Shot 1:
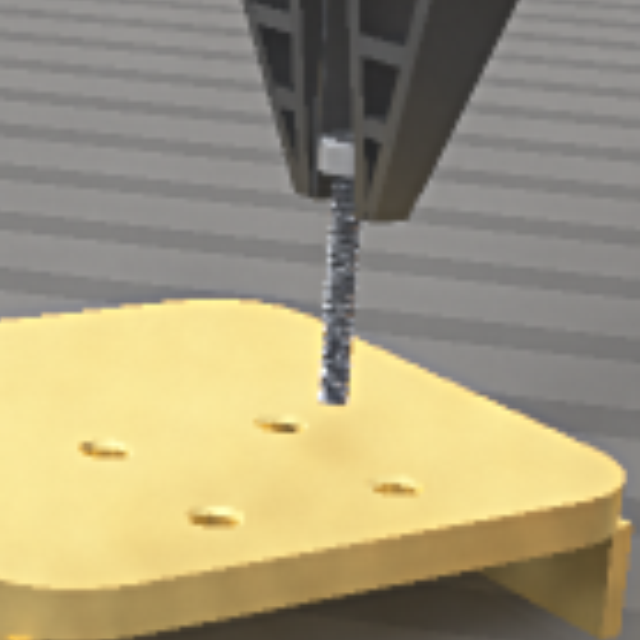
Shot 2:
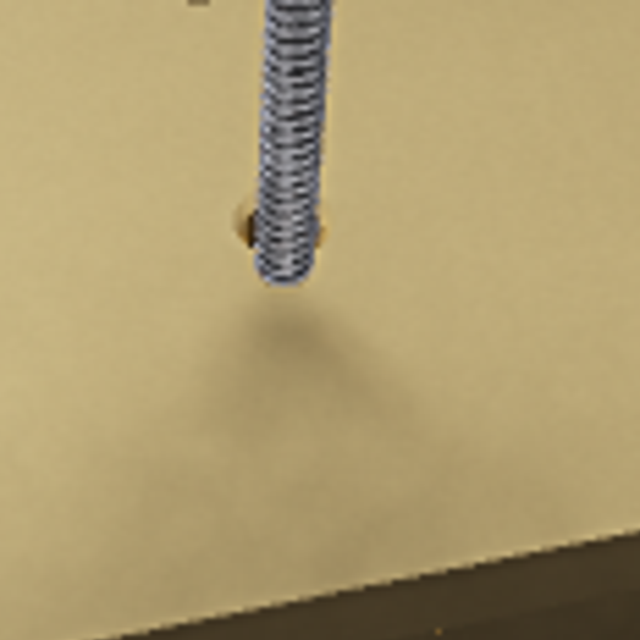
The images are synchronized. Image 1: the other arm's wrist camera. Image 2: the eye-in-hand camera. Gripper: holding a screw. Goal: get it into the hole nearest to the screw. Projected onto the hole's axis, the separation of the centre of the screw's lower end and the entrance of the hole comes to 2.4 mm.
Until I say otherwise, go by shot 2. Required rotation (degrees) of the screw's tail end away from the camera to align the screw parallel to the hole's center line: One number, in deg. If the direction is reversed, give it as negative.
0

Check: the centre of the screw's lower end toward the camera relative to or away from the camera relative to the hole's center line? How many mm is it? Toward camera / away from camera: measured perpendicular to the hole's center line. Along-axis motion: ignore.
6.7 mm toward

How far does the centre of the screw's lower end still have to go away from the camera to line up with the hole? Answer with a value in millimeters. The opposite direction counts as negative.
6.7

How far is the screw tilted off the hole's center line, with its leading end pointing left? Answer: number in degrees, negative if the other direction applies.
0

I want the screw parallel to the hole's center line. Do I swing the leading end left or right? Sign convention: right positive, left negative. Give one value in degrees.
0
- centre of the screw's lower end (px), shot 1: (333, 402)
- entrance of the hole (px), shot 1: (280, 423)
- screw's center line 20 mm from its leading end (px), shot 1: (344, 242)
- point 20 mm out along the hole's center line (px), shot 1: (289, 263)
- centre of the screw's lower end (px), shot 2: (283, 266)
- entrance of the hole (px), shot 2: (283, 219)
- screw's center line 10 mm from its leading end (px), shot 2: (291, 130)
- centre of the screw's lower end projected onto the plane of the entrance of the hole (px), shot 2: (282, 297)
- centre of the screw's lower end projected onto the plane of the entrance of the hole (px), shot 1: (332, 421)
